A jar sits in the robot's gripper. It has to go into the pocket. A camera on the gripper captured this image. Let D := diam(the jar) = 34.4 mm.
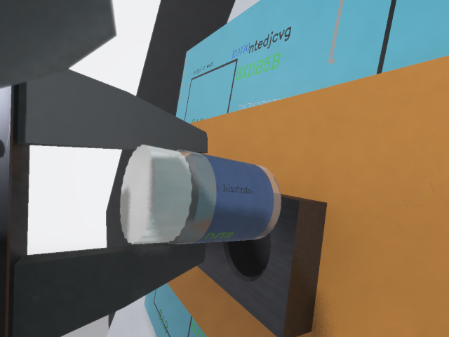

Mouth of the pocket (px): (243, 239)
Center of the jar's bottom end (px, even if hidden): (254, 201)
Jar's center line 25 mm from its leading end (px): (211, 198)
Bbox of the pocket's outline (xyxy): [224, 204, 267, 277]
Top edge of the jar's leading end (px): (254, 170)
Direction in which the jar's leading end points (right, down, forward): [0.78, 0.13, 0.61]
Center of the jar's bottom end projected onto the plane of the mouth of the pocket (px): (271, 202)
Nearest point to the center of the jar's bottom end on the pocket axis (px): (227, 240)
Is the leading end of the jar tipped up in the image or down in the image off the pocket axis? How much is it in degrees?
0°
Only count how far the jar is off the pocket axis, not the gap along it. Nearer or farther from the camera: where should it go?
farther
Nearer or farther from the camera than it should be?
nearer
